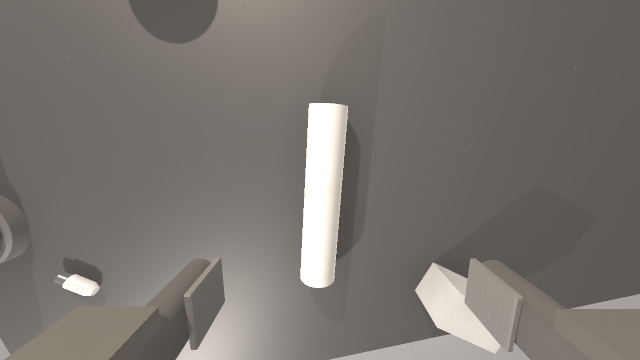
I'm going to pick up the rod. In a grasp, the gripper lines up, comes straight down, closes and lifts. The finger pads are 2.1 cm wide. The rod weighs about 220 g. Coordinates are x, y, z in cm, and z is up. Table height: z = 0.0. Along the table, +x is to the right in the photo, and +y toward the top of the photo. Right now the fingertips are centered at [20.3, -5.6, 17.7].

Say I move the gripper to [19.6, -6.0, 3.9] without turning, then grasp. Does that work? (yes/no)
no

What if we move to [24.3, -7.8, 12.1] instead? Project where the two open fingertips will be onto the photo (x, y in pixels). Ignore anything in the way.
[319, 257] and [472, 257]
